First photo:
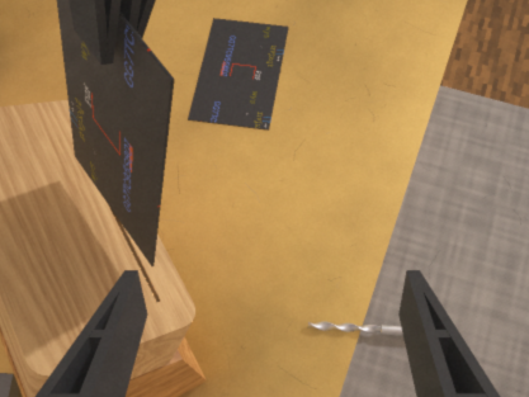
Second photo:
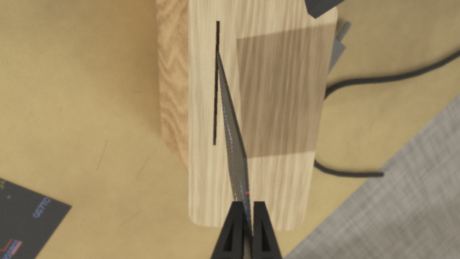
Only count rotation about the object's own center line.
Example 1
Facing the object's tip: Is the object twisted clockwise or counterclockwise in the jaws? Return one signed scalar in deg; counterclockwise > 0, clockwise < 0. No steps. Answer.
-3
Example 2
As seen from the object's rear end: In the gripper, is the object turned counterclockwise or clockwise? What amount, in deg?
counterclockwise, 3°
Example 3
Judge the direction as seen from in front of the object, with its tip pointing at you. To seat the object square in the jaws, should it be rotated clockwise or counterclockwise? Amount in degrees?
counterclockwise, 3°
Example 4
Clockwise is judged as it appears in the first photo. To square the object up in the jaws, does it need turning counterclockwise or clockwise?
clockwise
